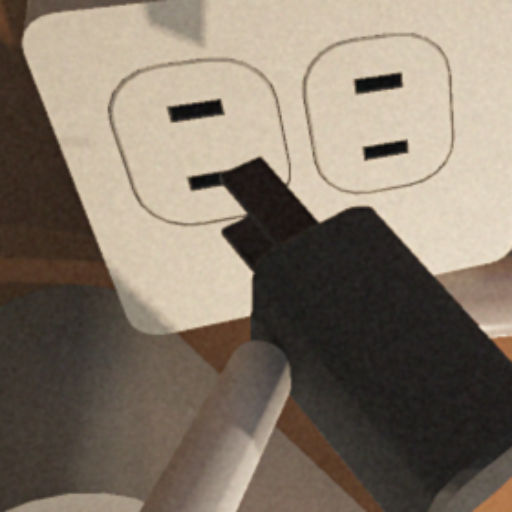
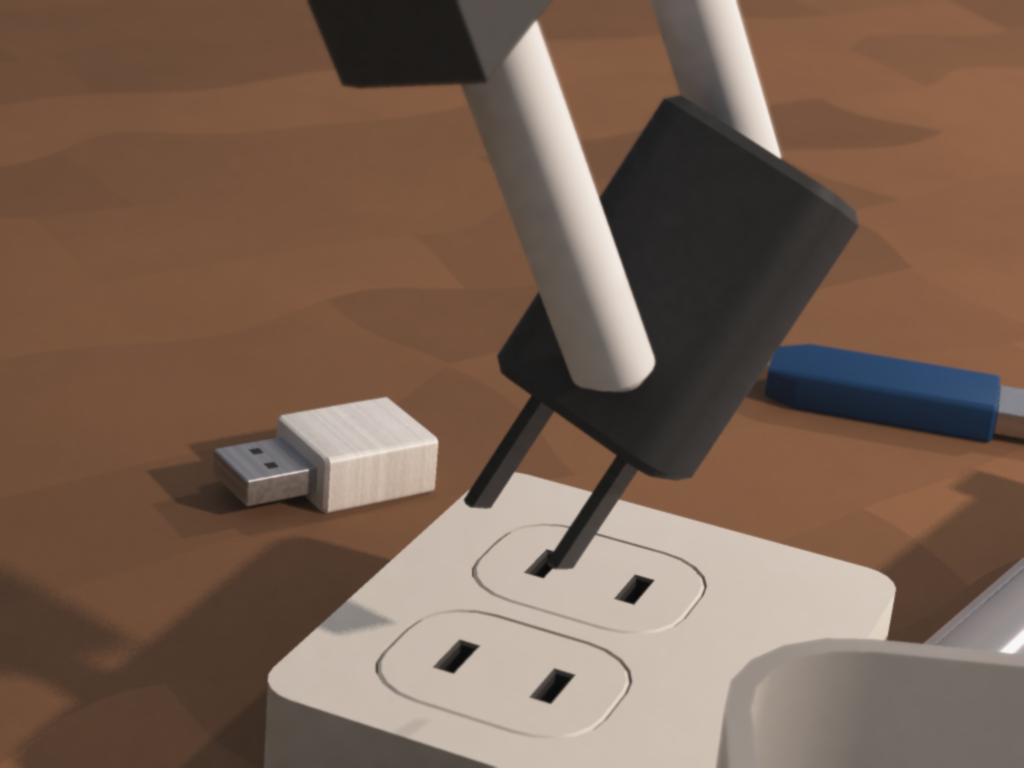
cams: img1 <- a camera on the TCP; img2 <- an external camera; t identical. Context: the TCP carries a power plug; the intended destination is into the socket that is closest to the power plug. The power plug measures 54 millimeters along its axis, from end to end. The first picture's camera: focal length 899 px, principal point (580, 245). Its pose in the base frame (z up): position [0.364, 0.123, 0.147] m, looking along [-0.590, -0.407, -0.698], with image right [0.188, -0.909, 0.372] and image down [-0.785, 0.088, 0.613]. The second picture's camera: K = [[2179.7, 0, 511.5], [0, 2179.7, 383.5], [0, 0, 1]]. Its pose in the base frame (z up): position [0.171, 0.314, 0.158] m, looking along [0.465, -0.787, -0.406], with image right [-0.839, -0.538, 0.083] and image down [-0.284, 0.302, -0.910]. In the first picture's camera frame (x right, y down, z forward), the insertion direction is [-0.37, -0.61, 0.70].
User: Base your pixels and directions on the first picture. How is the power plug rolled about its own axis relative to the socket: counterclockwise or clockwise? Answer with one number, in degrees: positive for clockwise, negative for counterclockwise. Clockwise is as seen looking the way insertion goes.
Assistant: 4

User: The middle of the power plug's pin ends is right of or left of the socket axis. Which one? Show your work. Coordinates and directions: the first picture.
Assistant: Tip at (239, 195), socket at (205, 146)
Gap along the axis ≈ 16.3 mm
Pushed straight in, it lands at (228, 134)
Its miss has a component of 24.4 px right
Scale that way ≈ 6.96 px/mm
Offset = 24.4 / 6.96 = 3.5 mm
Answer: right

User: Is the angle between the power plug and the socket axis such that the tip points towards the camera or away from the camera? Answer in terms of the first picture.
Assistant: towards

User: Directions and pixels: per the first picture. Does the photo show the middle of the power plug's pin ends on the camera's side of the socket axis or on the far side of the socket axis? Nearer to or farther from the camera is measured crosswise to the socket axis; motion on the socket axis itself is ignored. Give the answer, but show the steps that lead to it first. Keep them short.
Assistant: The first picture: tip at (239, 195), socket at (205, 146)
The second picture: tip at (516, 536), socket at (504, 671)
Let g be the gap along the axis, d the offset away from the first picture's camera, and s the offset to the right in the first picture
s ≈ 3.5 mm
In the first picture it looks 7.2 mm out along the axis: 0.53 g + 0.84 d - 0.02 s = 7.2
In the second picture it looks 15.9 mm out along the axis: 0.85 g - 0.22 d + 0.47 s = 15.9
Solving: g = 16.3 mm, d = -1.7 mm
Answer: camera's side

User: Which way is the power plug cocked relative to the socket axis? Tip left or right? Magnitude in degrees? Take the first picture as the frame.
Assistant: left, 25°

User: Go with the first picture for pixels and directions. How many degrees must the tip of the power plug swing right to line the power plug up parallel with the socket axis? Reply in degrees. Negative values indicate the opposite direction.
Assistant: 25

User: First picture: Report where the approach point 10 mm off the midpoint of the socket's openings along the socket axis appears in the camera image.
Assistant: (210, 183)

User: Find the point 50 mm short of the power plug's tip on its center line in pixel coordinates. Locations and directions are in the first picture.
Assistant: (467, 461)

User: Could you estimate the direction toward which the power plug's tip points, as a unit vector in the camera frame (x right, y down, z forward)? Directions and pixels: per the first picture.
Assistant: [-0.68, -0.69, 0.25]

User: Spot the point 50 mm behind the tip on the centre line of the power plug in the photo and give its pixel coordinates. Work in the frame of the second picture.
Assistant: (749, 181)

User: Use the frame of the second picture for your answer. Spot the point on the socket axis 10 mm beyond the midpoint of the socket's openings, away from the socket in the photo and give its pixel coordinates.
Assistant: (511, 598)

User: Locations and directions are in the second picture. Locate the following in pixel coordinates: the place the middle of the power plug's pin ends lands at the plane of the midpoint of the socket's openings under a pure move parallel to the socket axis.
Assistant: (505, 654)

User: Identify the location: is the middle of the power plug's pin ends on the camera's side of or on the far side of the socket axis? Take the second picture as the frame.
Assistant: far side
